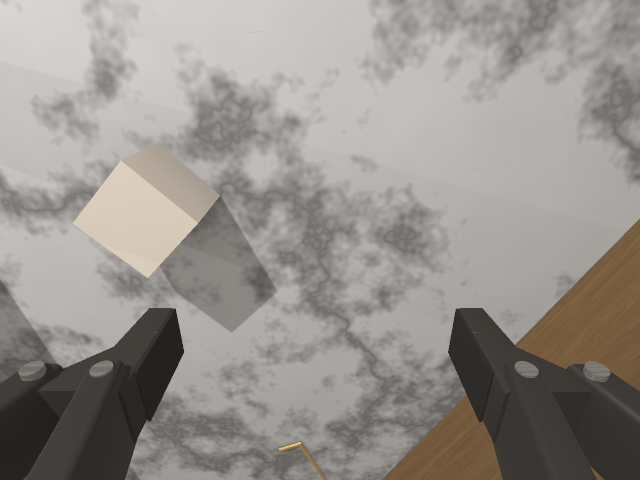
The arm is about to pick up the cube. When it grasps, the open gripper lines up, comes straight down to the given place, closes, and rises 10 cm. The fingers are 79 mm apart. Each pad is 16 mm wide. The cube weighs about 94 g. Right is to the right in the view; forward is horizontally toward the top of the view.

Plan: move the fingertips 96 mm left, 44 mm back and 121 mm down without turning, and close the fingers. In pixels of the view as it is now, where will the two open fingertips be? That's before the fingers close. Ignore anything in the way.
[105, 264] and [229, 264]

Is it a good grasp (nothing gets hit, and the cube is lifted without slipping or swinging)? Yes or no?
No

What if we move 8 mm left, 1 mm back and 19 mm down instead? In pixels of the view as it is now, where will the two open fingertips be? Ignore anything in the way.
[177, 297] and [409, 297]

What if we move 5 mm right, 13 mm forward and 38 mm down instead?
[224, 236] and [437, 236]

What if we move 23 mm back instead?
[191, 389] and [440, 389]

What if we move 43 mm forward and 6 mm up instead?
[143, 197] and [486, 196]

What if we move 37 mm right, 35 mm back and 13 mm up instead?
[308, 454] and [575, 454]

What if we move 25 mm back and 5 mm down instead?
[197, 382] and [435, 383]

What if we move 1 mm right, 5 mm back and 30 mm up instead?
[144, 433] and [496, 433]

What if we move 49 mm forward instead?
[147, 163] and [482, 162]
